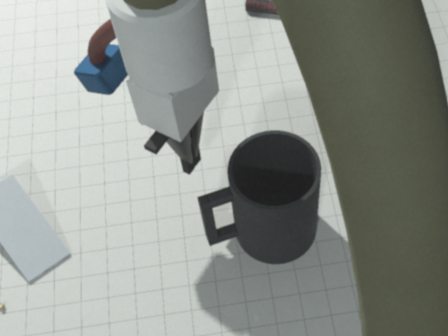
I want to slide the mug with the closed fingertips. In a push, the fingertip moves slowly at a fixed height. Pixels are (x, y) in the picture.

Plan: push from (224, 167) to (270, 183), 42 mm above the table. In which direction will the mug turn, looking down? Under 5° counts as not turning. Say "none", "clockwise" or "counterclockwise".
clockwise
